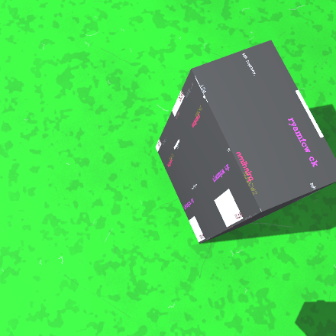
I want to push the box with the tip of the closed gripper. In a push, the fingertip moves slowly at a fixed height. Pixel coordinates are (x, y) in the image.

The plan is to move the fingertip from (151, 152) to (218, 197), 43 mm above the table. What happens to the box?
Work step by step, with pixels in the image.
In the image, it goes mostly right.
The center of mass is at (229, 158). Projected to the push's height, it's at (226, 161).
The push's line passes below the center of mass.
Pushing right, below the center of mass, turns it counterclockwise.
Answer: It slides, and turns counterclockwise by about 20° (seen from above).
